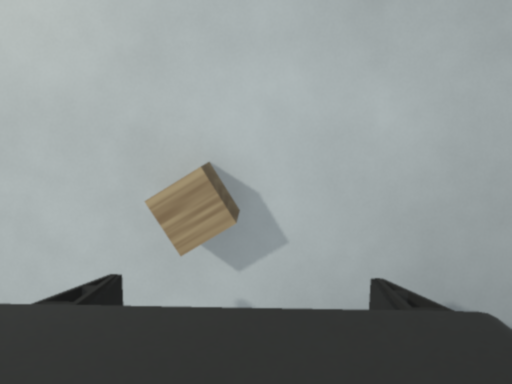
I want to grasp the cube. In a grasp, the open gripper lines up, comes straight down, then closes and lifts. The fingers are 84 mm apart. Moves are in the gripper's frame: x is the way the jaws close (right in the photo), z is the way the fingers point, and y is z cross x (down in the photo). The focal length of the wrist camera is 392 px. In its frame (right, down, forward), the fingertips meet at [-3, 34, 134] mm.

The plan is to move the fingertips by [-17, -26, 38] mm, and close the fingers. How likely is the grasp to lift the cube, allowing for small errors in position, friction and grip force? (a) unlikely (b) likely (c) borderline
b
